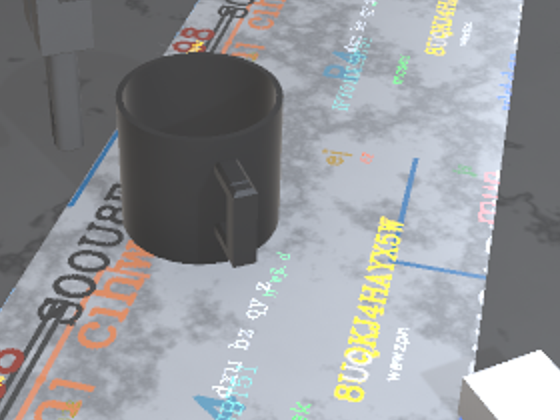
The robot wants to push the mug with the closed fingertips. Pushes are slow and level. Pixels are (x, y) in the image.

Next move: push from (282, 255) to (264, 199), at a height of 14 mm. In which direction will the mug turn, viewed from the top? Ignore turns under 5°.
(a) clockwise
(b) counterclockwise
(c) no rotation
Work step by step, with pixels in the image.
In the image, it goes mostly up.
The center of mass is at (203, 172). Projected to the push's height, it's at (204, 199).
The push's line passes right of the center of mass.
Pushing up, right of the center of mass, turns it counterclockwise.
Answer: b
